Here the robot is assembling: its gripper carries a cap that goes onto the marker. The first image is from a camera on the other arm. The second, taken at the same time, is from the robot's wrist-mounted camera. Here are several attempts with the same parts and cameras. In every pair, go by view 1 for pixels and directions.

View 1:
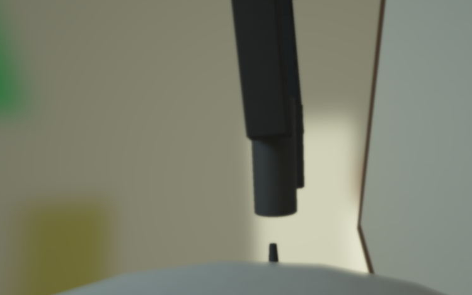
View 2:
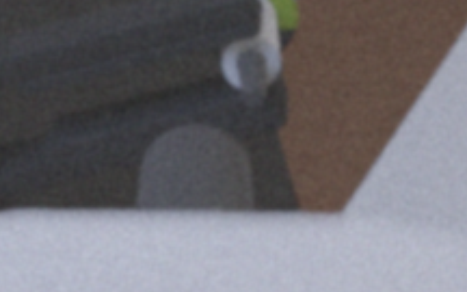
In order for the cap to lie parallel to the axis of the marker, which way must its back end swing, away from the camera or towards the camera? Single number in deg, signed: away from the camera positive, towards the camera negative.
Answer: 0
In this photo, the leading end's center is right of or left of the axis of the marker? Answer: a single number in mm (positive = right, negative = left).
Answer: 1.1

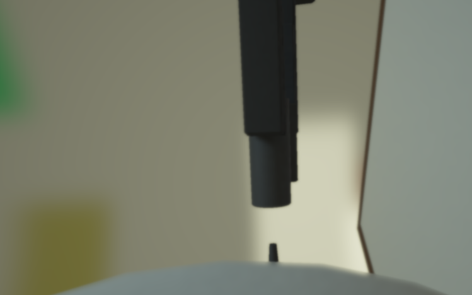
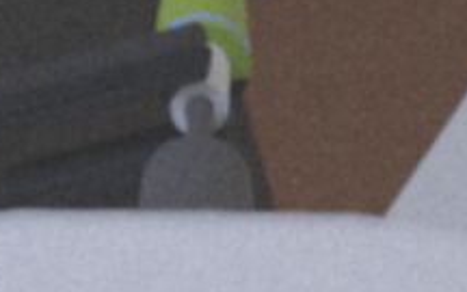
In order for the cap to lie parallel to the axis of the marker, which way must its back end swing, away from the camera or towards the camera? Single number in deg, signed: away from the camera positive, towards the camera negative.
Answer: 0
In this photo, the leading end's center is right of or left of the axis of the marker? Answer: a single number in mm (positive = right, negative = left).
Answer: 0.0

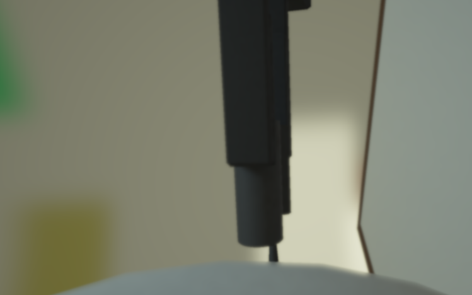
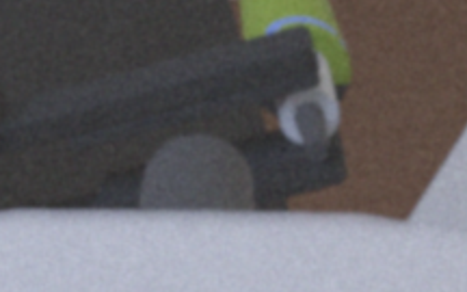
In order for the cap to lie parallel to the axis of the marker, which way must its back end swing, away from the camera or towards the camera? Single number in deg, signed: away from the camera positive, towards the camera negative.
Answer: 0
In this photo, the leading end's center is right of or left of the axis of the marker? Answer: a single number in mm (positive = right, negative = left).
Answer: -3.3

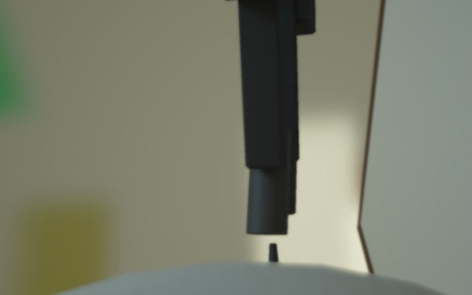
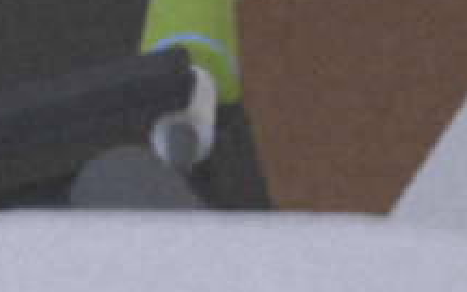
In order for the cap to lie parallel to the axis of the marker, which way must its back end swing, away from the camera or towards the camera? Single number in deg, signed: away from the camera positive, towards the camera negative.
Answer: -19
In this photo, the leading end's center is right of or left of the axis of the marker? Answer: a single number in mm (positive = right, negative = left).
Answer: -1.6
